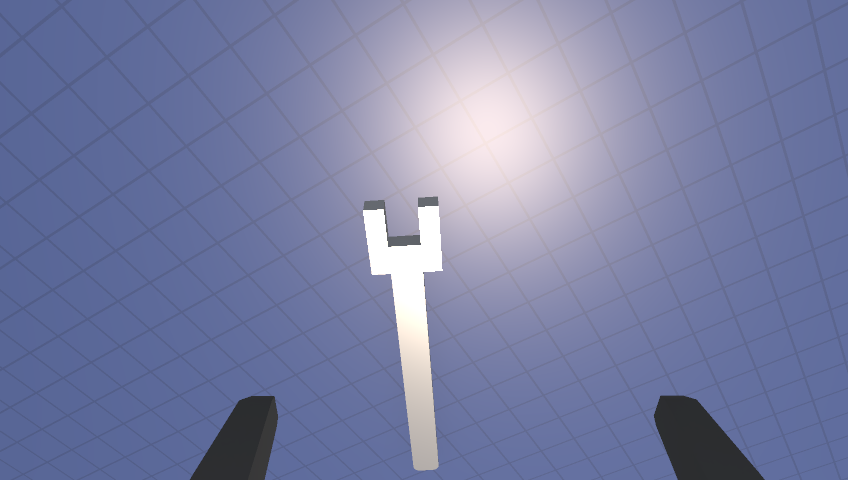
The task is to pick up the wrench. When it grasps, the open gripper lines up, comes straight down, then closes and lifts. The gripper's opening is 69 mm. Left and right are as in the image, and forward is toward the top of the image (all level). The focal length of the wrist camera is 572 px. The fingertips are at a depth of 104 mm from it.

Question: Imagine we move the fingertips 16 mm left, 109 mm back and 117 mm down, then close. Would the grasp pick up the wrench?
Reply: No.

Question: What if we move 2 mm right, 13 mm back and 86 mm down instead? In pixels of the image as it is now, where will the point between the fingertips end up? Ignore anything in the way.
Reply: [450, 225]

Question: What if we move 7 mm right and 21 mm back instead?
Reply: [498, 476]

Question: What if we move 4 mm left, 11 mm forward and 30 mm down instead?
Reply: [441, 264]
